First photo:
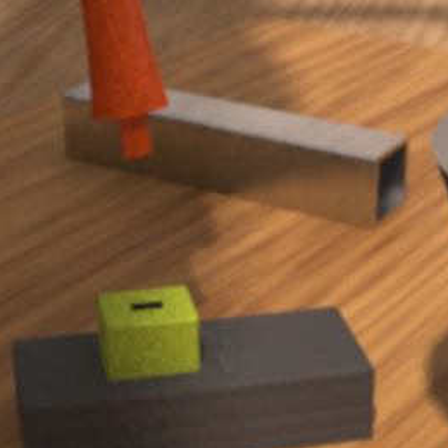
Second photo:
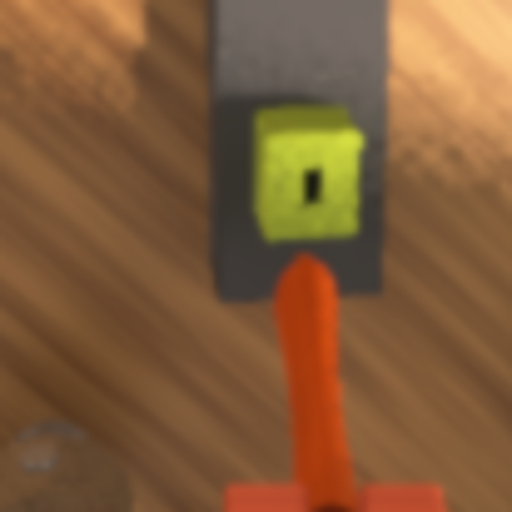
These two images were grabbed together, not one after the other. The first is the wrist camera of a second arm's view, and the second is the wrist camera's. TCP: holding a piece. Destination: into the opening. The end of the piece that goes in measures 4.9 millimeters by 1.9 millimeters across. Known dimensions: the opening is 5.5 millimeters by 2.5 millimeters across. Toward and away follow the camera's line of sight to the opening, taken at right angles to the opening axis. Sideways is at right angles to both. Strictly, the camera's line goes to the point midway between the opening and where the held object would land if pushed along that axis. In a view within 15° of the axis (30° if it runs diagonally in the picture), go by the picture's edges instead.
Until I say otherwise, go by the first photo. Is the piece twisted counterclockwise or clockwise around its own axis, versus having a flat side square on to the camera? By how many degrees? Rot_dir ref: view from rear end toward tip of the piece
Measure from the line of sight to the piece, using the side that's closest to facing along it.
Unclear from this view: probably between 8 degrees clockwise and 23 degrees counterclockwise. I'd look again from closer, or from another side.

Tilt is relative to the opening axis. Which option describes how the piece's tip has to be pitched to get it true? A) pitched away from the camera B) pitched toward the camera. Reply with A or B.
A

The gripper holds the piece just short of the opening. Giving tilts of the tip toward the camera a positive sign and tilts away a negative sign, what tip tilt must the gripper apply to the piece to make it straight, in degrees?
-5°

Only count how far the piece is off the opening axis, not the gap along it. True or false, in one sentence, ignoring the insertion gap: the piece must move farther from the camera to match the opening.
False, it must not move farther from the camera.

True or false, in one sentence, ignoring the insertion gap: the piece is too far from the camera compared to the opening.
True, it is too far from the camera.

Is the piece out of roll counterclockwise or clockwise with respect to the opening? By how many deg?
Can't tell exactly from this view: probably between 21 degrees clockwise and 9 degrees counterclockwise. I'd look again from closer, or from another side.

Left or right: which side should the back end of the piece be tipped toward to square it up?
Right

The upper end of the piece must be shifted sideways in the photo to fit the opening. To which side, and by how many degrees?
Right, 8°
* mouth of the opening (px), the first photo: (146, 305)
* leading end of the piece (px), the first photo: (138, 154)
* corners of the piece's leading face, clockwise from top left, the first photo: (124, 156), (151, 150), (152, 153), (125, 158)
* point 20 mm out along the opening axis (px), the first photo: (143, 207)
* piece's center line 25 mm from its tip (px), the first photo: (114, 20)
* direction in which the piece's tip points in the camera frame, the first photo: [0.13, 0.93, 0.35]
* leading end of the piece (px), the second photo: (302, 269)
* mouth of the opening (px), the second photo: (312, 186)
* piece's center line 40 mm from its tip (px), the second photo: (322, 476)
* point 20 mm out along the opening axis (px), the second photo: (336, 243)
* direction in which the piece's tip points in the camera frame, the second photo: [0.00, -0.41, 0.91]
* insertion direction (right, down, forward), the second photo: [-0.11, -0.29, 0.95]
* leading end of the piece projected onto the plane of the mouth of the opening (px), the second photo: (272, 186)
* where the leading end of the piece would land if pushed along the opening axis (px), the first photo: (143, 291)

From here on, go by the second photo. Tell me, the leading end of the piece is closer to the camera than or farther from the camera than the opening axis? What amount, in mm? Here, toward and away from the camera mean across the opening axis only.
closer, 2.4 mm

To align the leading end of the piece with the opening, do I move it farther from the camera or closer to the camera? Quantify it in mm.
farther, 2.4 mm
